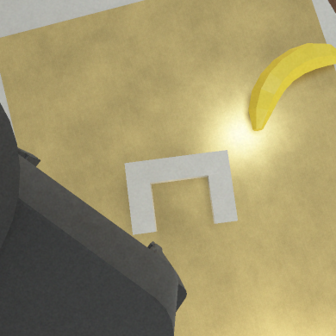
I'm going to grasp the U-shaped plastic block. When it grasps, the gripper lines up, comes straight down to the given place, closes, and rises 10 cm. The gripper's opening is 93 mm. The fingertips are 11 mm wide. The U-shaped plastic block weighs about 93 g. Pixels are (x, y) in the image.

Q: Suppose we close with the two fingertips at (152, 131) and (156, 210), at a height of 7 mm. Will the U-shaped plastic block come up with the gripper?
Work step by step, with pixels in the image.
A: Way in: a finger hits the U-shaped plastic block at (151, 211).
Answer: No.
